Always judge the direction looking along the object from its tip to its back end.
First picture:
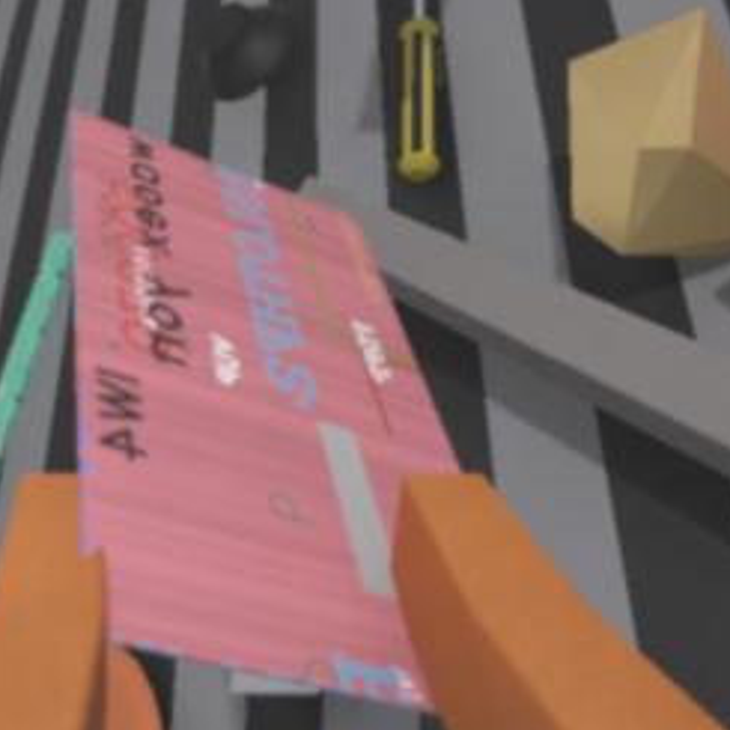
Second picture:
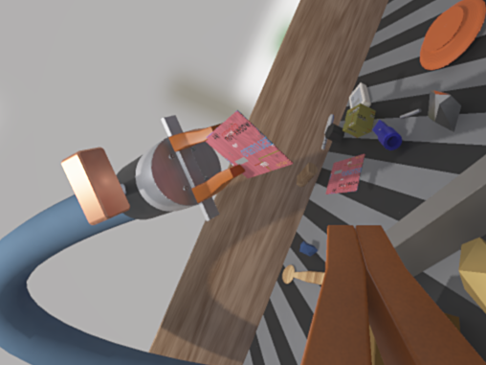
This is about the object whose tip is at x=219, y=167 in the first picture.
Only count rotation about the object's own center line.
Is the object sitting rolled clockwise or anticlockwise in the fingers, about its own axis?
anticlockwise
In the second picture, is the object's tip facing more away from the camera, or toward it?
toward
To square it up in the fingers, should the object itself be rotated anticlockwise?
no
